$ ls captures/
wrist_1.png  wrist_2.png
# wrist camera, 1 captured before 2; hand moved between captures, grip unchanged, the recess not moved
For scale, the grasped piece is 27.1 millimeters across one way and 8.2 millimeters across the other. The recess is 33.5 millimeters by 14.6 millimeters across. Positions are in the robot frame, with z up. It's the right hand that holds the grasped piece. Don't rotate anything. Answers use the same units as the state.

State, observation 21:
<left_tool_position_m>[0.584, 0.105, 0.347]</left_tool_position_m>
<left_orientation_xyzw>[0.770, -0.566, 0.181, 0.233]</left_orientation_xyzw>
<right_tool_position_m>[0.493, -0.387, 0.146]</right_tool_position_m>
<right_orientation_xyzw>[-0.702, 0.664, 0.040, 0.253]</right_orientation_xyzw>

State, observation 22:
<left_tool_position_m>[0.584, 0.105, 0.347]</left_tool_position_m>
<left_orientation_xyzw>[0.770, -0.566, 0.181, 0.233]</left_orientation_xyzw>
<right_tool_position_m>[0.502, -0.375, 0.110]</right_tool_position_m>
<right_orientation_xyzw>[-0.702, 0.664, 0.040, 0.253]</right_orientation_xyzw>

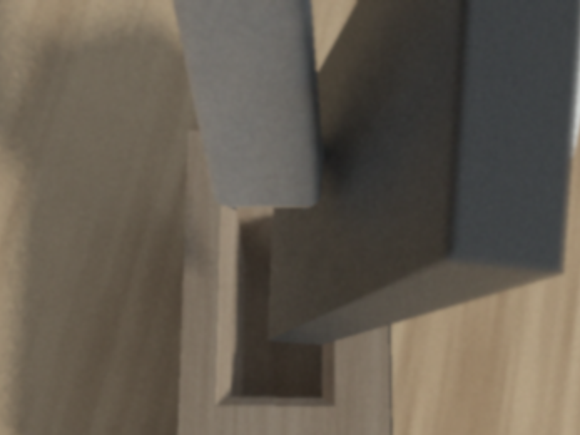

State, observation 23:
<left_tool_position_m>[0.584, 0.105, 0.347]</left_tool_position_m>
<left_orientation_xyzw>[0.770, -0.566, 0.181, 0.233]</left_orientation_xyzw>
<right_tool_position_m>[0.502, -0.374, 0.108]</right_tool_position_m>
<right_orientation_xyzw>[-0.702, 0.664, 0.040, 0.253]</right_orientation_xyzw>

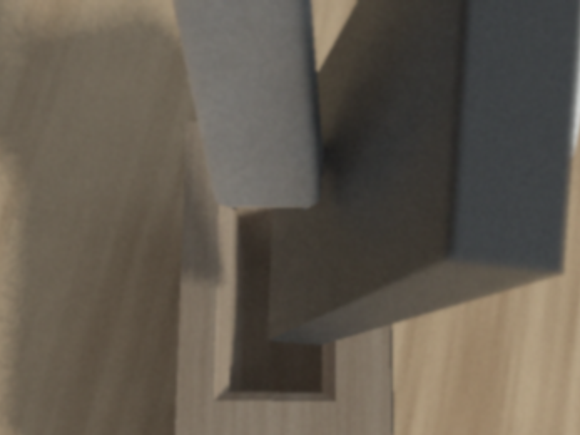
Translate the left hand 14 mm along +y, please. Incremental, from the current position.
[0.000, 0.014, 0.000]
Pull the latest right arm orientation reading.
[-0.702, 0.664, 0.040, 0.253]
